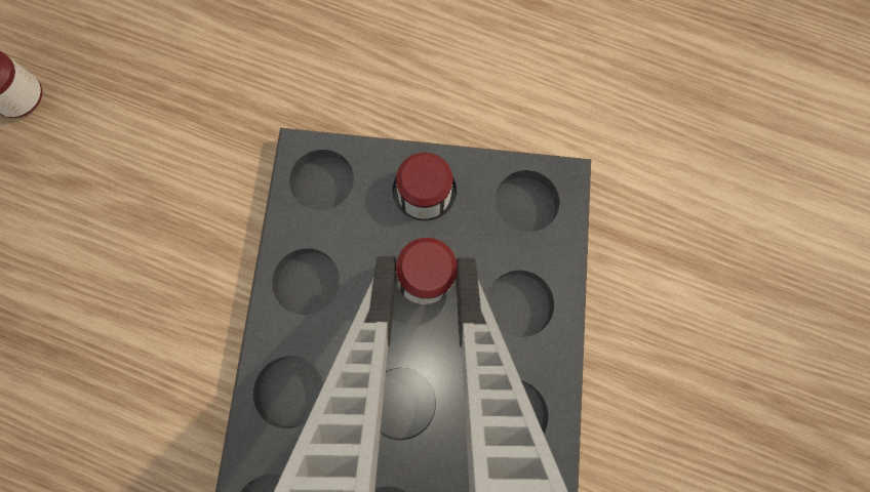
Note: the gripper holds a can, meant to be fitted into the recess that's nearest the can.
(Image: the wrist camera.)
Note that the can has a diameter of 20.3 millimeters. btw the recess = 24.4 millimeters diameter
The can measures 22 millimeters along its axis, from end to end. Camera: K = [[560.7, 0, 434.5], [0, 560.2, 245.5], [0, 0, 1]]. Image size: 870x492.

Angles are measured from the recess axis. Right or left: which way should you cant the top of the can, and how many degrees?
Left, 3.0 degrees

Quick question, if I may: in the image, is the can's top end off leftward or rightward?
It is off 3.0° rightward.

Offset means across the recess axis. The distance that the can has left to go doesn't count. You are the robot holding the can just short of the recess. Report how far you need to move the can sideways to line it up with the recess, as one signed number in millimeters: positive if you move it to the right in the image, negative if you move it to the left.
-3.8 mm

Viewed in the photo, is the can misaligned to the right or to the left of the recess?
Right

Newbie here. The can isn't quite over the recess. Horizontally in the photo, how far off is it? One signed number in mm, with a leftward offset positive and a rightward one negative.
-3.8 mm

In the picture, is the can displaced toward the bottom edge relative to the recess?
No

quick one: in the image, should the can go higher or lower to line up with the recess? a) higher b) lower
b
